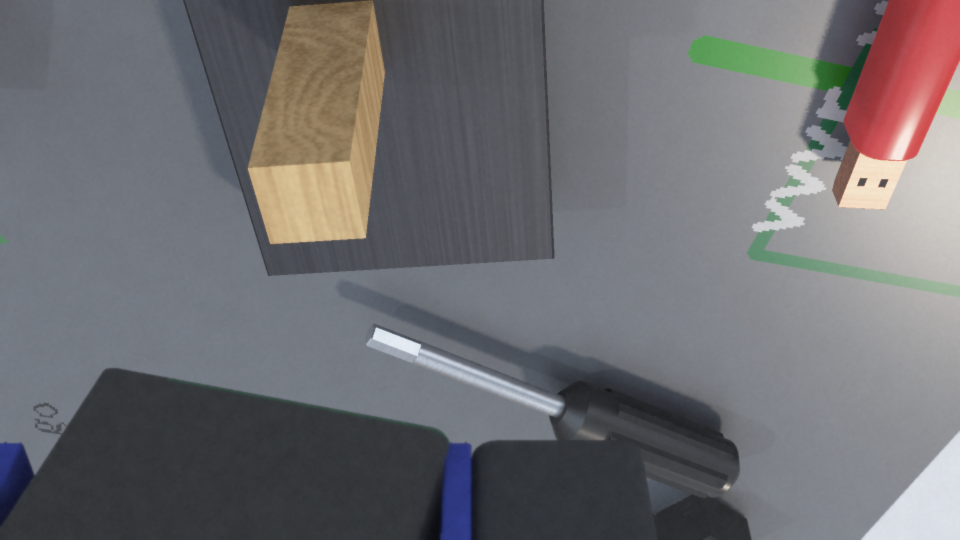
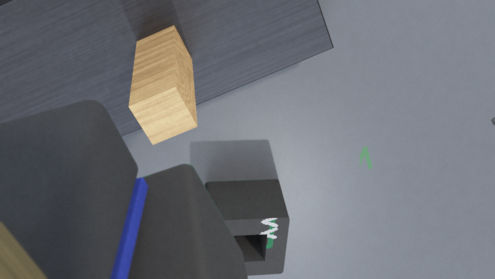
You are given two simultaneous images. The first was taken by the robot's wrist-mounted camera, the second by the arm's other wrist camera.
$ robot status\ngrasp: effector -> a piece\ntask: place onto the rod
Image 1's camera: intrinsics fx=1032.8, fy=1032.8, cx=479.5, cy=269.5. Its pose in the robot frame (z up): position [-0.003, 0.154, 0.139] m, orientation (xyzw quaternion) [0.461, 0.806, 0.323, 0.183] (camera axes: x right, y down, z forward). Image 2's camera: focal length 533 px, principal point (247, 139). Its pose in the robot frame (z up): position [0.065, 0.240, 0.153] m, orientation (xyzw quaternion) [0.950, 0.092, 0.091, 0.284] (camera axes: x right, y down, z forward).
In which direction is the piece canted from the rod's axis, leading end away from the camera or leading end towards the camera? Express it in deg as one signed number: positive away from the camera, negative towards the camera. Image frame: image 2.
-12
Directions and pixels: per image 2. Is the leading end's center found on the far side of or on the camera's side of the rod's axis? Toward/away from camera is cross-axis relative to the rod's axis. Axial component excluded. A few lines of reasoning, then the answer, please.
Image 2: leading end at (137, 239), rod at (163, 116)
Image 1: leading end at (293, 500), rod at (308, 204)
Let g be the gap along the axis, d the offset away from image 2's camera, and s the offset to the right in image 2
s ≈ -3.8 mm
In image 2 it looks 19.5 mm out along the axis: 0.52 g + 0.85 d + 0.03 s = 19.5
In image 1 it looks 24.8 mm out along the axis: 0.65 g - 0.14 d + 0.74 s = 24.8
Solving: g = 41.9 mm, d = -2.6 mm
Answer: camera's side
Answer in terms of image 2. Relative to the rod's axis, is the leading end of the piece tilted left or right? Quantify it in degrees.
left, 6 degrees
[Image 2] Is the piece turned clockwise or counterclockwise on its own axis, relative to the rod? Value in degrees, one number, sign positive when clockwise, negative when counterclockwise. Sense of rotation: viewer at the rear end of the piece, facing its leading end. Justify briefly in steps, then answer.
Across its leading end, its midline runs from (56, 265) to (220, 212)
Matched to the rod, that would run from (60, 268) to (218, 209)
So it's rolled about 5° clockwise
Answer: 5
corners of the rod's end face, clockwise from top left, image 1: (247, 168), (349, 161), (365, 238), (270, 244)
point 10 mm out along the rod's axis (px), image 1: (297, 263)
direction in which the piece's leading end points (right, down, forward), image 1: [0.23, -0.67, 0.70]
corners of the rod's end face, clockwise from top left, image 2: (128, 106), (175, 86), (197, 126), (152, 144)
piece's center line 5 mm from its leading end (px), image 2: (139, 267)
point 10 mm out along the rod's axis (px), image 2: (163, 141)
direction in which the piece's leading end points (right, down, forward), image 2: [-0.18, -0.72, 0.67]
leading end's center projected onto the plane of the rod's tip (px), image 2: (146, 106)
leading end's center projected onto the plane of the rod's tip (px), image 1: (340, 187)
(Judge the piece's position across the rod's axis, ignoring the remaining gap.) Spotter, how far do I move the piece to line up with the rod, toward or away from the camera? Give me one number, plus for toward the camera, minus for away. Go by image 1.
-3.3 mm
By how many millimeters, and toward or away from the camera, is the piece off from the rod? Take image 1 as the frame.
3.3 mm toward the camera.
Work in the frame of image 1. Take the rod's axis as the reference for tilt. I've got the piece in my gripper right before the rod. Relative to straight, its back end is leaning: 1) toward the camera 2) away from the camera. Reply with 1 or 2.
2
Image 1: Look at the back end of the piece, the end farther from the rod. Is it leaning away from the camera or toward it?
Away
